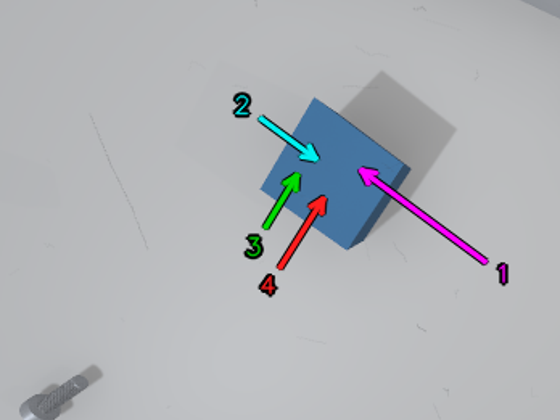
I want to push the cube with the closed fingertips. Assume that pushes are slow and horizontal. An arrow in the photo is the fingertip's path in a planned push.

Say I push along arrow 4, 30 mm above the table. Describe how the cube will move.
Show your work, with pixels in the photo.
The push goes from (280, 267) to (323, 198).
In the photo, it goes mostly up.
The center of mass is at (342, 178). Projected to the push's height, it's at (336, 177).
The push's line passes through the center of mass.
Pushing up, through the center of mass, slides it with almost no turn.
Answer: It slides along with almost no turn.
